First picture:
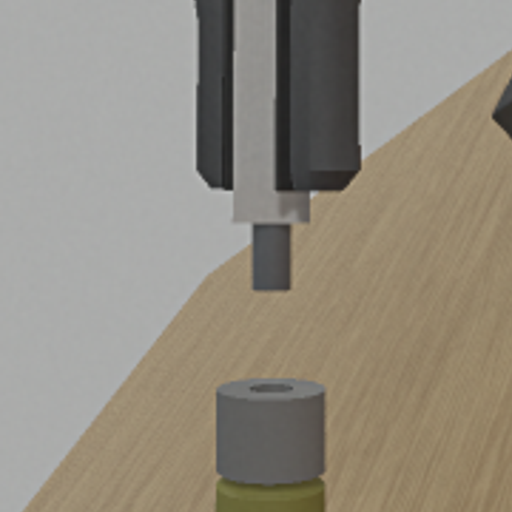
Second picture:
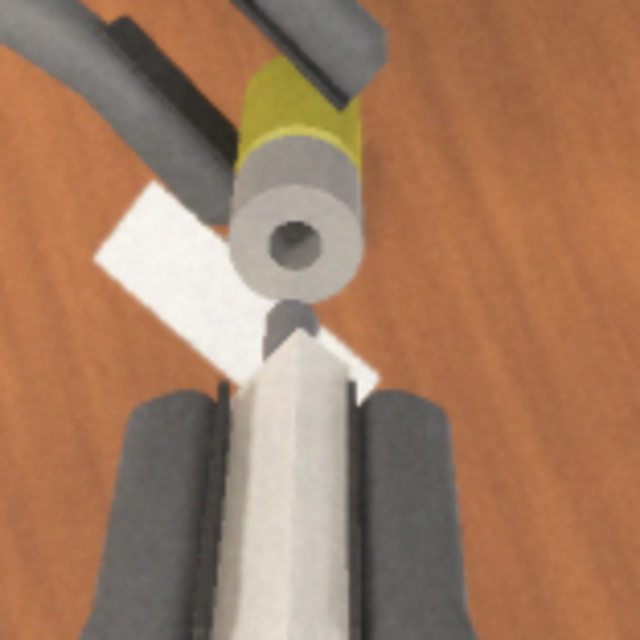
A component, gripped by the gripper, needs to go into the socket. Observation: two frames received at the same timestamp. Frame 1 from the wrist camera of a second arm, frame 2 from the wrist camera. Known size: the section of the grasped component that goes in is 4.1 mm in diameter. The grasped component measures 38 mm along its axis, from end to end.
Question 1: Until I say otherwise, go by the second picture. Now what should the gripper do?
It's lined up and straight, so slide it straight in.
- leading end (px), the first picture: (271, 289)
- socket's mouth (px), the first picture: (271, 388)
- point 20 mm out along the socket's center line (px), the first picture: (272, 187)
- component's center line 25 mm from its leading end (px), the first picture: (272, 44)
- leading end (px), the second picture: (291, 321)
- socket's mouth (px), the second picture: (295, 245)
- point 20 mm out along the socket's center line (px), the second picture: (287, 417)
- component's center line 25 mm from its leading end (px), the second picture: (280, 586)
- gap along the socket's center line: 9.7 mm
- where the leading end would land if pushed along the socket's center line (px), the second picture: (295, 245)
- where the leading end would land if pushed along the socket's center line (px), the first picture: (271, 388)
